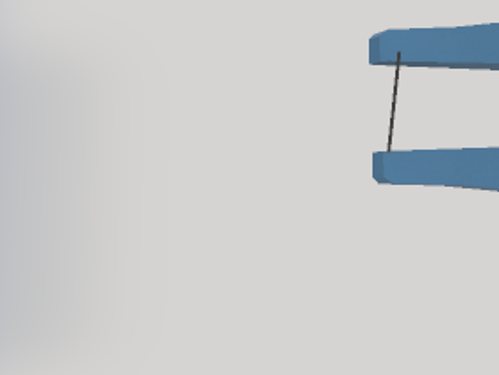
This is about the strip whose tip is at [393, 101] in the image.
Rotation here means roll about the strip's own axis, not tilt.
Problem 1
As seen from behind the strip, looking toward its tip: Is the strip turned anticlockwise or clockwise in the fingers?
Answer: Anticlockwise
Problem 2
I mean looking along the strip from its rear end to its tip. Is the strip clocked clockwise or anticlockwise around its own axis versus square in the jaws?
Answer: Anticlockwise
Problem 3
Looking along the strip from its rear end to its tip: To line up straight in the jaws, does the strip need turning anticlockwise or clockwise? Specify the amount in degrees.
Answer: Clockwise, 8°
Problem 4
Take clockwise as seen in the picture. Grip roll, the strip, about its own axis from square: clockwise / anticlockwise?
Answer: Clockwise
